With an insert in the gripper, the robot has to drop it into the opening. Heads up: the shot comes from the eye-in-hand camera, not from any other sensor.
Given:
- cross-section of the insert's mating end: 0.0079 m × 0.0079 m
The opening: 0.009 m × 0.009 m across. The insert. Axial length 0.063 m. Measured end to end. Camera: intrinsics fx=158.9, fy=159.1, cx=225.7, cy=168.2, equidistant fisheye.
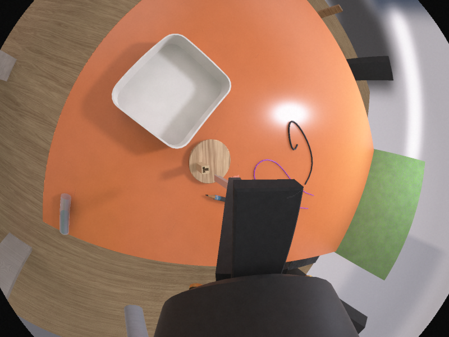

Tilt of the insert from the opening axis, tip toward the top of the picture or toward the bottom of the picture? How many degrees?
0°
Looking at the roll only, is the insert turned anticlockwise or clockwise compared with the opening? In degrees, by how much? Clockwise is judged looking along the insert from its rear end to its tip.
Can't tell exactly from this view: probably between 17° clockwise and 31° anticlockwise. A closer look or another angle would help.
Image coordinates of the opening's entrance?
(205, 169)
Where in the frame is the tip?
(216, 177)
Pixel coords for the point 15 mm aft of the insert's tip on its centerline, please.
(222, 180)
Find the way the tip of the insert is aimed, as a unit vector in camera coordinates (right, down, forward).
[-0.47, -0.22, 0.86]
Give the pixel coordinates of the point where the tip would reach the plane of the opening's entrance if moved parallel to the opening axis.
(205, 169)
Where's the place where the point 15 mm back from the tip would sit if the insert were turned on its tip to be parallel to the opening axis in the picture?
(222, 180)
